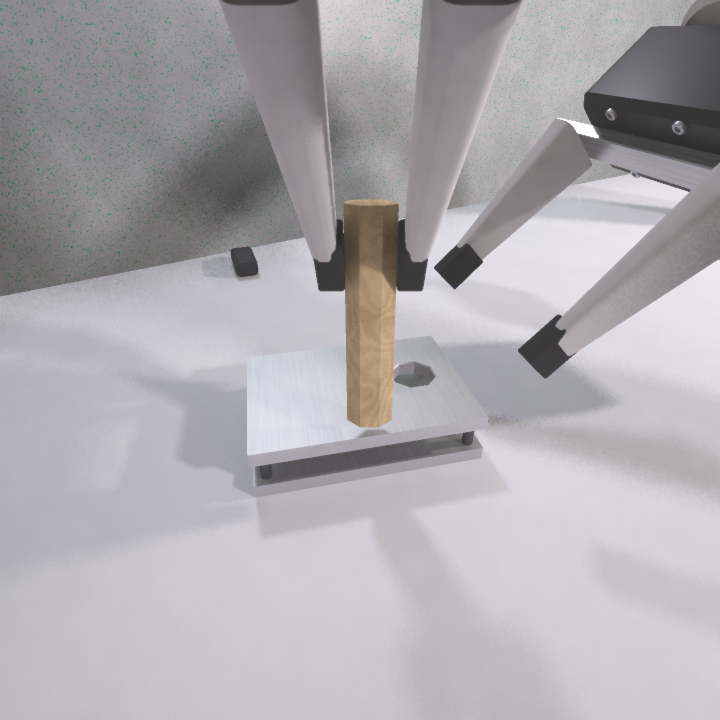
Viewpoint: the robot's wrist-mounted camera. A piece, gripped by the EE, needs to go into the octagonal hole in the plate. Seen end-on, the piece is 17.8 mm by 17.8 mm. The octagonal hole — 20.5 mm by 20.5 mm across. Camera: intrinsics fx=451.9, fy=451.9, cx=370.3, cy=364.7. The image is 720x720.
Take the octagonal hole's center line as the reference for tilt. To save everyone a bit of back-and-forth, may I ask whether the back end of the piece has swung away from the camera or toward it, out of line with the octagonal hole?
Away
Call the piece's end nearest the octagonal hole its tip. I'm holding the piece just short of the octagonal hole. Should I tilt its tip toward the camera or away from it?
Away from the camera.
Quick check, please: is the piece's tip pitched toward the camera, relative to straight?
Yes
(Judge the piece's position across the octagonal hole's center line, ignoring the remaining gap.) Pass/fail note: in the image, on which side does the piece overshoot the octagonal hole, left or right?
Left
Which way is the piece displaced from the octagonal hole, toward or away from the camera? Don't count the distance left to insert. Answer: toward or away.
toward
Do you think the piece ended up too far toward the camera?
Yes
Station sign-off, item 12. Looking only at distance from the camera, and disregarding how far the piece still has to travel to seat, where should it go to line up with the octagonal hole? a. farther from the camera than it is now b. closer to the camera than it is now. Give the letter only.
a
